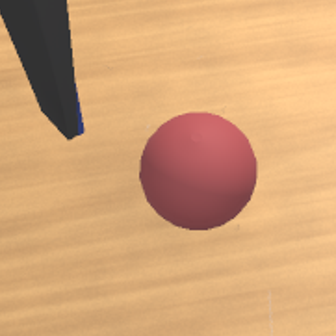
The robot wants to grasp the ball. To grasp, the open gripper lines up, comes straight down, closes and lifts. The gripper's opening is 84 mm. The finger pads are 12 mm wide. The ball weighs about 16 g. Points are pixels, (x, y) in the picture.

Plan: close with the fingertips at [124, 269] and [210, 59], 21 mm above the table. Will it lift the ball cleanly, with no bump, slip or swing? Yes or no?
Yes
